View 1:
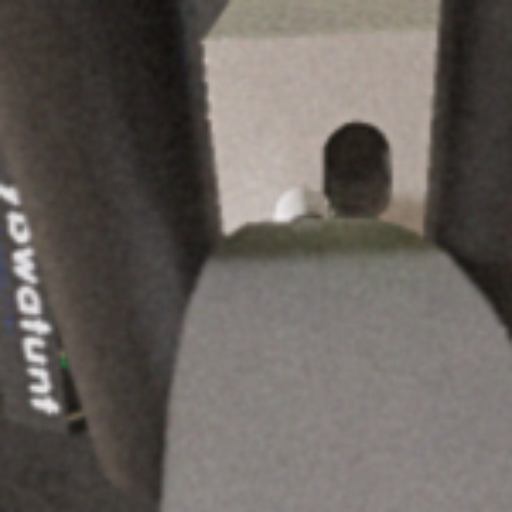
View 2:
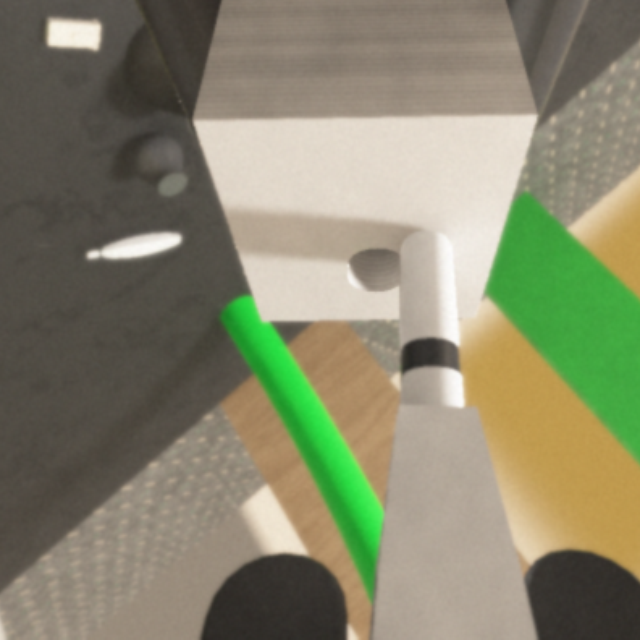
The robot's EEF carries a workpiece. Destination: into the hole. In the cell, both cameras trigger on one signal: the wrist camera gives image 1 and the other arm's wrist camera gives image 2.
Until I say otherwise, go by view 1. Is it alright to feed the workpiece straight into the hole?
Not yet. Tilt the workpiece's back end 2.2° to the left, pivoting on its tip. Move the workpiece 3 mm to the right and 3 mm toward the top of the picture. Then guide it straight in.
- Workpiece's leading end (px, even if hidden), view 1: [304, 229]
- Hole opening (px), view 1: [357, 174]
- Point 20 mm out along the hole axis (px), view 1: [371, 275]
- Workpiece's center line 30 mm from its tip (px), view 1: [329, 420]
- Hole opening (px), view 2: [376, 271]
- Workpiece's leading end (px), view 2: [424, 250]
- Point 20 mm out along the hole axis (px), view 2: [385, 609]
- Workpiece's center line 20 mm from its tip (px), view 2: [438, 611]
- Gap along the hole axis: 0 mm
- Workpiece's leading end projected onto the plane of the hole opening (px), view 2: [424, 247]
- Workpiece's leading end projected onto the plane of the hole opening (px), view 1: [304, 228]
